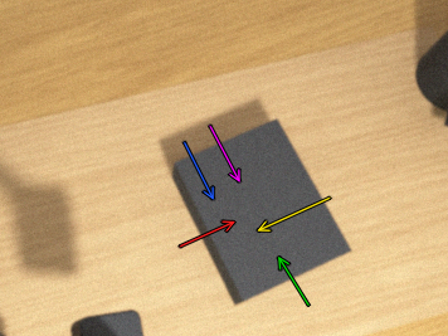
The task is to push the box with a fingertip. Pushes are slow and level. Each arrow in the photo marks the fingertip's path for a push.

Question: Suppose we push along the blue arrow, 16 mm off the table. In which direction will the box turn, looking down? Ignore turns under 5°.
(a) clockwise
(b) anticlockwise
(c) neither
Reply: b

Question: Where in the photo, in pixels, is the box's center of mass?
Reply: [256, 211]

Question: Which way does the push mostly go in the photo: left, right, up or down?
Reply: down

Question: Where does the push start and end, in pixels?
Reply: From [184, 142] to [212, 198]
